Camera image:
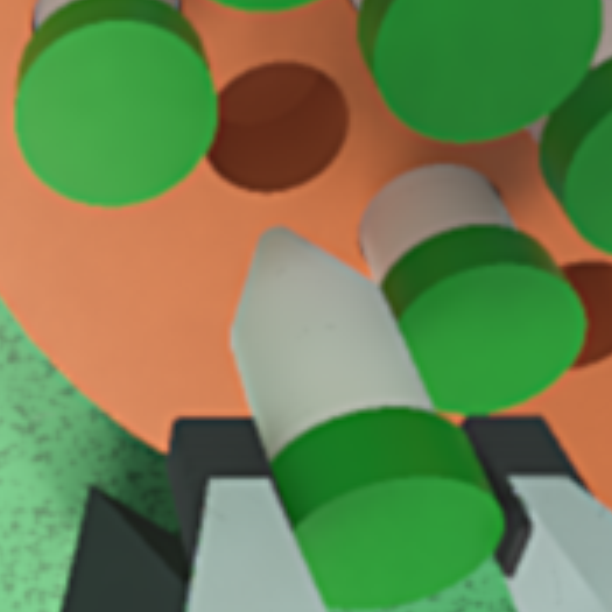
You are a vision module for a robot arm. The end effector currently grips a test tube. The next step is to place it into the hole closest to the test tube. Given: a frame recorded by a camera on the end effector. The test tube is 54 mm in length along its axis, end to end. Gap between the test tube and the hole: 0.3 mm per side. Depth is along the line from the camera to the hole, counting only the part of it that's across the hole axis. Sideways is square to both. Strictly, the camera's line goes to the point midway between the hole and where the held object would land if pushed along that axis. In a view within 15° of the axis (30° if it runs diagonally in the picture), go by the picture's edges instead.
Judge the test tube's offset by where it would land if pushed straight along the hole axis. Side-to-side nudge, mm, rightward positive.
4.0 mm
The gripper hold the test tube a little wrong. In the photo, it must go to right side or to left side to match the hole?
Right side
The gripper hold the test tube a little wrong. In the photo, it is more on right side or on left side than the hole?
Left side
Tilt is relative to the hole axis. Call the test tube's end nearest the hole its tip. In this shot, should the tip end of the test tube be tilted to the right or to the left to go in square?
It should be tilted to the right.
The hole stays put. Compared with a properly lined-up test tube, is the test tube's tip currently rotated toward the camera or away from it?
The tip is rotated 10° toward the camera.
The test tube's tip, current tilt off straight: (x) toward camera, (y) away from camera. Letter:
x
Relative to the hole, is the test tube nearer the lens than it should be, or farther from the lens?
Farther
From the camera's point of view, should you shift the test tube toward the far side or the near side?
The near side
